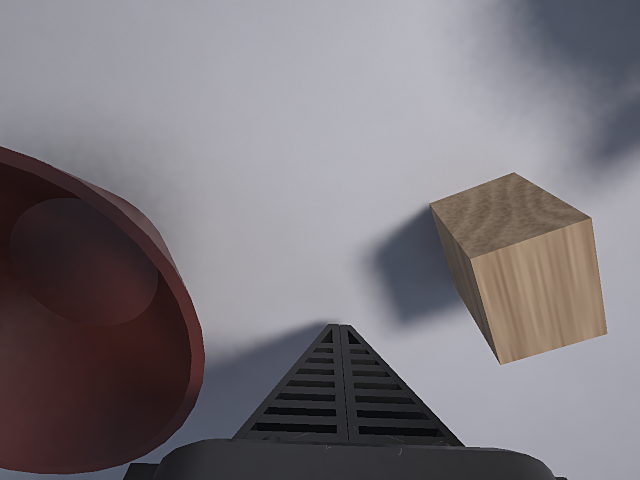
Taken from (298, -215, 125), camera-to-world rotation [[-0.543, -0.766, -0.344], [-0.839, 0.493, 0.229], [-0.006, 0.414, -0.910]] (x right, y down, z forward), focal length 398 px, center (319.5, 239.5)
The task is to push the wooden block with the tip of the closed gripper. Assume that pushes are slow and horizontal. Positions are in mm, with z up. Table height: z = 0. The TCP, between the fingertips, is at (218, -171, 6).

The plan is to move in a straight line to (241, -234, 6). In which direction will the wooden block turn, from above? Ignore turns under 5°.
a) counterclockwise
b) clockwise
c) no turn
b

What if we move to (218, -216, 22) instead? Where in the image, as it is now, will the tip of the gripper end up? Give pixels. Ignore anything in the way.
(466, 298)

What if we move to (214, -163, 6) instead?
(325, 348)
